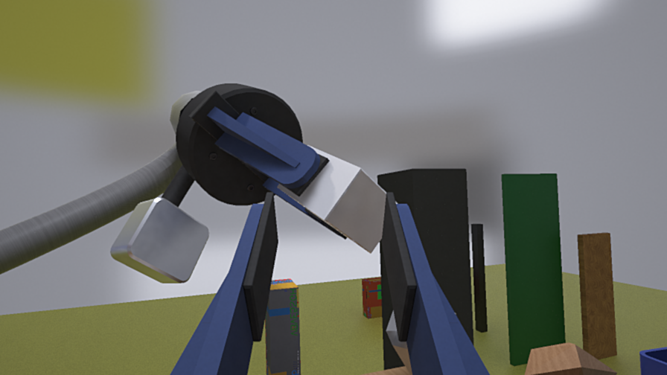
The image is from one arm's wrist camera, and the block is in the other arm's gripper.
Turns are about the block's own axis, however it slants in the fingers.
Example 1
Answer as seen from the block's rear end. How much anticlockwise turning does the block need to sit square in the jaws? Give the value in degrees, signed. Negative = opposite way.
5.2
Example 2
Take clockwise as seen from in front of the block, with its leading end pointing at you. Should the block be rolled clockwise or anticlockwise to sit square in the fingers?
clockwise
